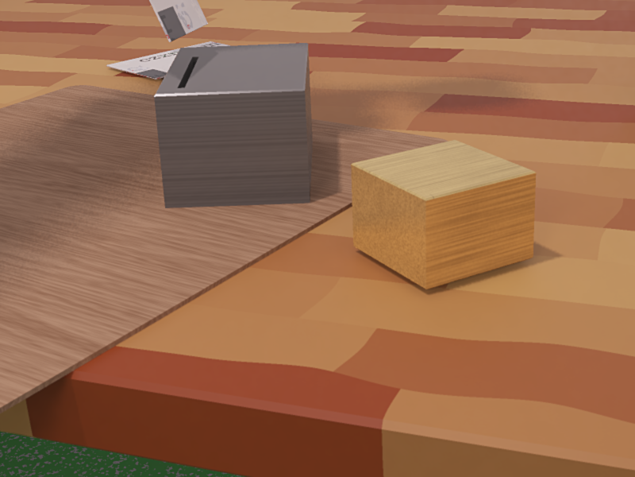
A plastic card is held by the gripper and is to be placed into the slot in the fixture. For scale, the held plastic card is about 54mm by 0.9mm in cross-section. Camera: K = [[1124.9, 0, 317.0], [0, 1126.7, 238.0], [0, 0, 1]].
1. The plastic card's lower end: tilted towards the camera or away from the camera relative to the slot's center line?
towards
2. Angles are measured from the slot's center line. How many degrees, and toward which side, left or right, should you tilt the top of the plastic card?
21 degrees, right
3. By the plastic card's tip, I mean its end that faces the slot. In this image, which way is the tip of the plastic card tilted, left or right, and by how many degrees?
Right, 21 degrees
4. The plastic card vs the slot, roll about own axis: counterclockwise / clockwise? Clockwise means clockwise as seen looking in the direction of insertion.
clockwise
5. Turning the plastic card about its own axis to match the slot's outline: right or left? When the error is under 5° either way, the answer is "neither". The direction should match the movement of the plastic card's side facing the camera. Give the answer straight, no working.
right
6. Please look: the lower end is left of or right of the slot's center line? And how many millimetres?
1.9 mm right
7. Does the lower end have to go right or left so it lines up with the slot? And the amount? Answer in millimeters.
1.9 mm left
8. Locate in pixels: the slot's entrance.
(188, 71)
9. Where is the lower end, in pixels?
(189, 32)
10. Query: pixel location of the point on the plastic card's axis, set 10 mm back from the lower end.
(179, 11)
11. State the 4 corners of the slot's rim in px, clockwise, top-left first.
(192, 57), (198, 56), (184, 87), (177, 88)
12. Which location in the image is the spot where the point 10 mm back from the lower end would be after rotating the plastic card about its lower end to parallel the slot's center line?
(187, 9)
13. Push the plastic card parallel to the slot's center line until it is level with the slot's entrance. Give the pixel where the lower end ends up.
(192, 70)
